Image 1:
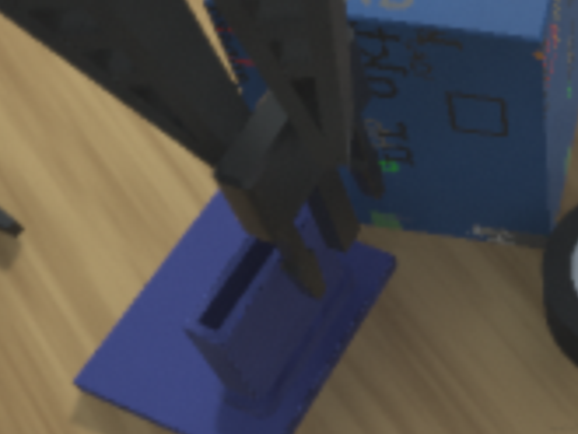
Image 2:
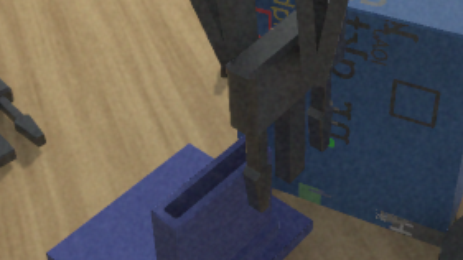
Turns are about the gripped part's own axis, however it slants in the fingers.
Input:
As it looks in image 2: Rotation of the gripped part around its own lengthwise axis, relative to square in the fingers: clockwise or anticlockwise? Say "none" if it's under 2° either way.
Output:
clockwise
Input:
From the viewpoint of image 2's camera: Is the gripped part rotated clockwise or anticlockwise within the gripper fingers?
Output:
clockwise
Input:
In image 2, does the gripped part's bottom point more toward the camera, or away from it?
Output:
away
